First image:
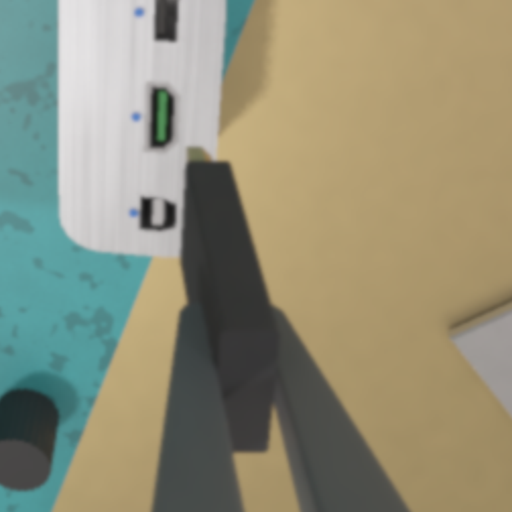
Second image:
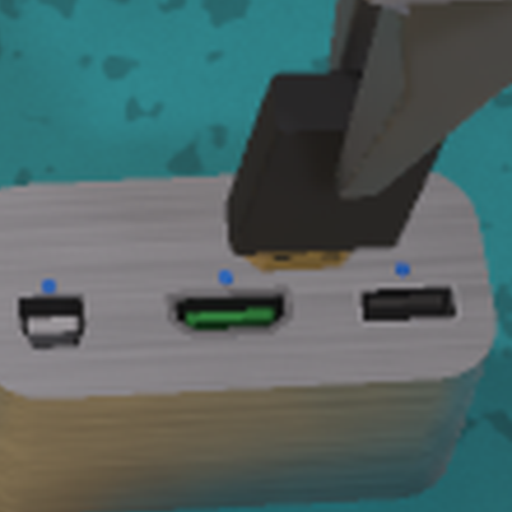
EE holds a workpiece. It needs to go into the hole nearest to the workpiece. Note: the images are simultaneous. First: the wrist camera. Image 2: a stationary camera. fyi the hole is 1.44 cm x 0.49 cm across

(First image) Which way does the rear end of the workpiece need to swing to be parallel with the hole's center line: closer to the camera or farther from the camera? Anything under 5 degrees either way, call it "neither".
neither
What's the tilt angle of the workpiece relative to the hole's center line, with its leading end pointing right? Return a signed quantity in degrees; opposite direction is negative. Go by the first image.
-7
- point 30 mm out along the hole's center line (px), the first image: (156, 210)
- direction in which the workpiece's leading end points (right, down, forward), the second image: [-0.01, 0.38, 0.92]
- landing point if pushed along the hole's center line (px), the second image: (271, 356)
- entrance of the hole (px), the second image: (230, 313)
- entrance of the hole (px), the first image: (162, 118)
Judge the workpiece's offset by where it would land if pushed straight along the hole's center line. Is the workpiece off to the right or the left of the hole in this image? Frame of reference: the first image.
The right
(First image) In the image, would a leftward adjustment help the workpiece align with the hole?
Yes
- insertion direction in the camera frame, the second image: [0.00, 0.50, 0.87]
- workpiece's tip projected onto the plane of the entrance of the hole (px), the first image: (196, 101)
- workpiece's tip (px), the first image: (197, 180)
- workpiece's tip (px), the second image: (298, 254)
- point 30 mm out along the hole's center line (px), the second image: (259, 195)
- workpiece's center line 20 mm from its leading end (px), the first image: (214, 257)
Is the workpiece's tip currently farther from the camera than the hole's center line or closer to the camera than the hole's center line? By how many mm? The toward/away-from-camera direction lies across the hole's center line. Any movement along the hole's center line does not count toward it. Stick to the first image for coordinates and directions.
4.4 mm closer
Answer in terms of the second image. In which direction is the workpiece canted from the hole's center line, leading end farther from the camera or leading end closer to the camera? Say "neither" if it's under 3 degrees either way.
farther
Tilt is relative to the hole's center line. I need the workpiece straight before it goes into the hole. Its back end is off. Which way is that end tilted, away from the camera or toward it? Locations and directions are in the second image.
Toward the camera.
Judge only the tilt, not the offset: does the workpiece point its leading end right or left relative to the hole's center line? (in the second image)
left
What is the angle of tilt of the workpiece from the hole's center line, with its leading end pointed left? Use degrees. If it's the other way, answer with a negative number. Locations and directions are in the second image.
3
